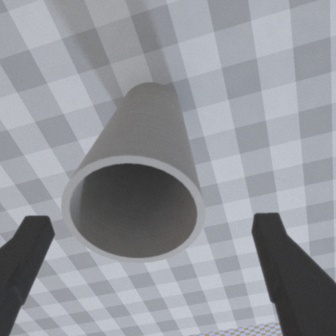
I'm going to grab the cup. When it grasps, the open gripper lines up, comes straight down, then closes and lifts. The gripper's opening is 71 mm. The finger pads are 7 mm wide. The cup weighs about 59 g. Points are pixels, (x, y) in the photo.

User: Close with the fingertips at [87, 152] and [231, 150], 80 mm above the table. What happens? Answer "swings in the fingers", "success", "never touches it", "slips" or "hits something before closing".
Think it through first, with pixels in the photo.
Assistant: Way in: a finger hits the cup at [69, 198].
Answer: hits something before closing
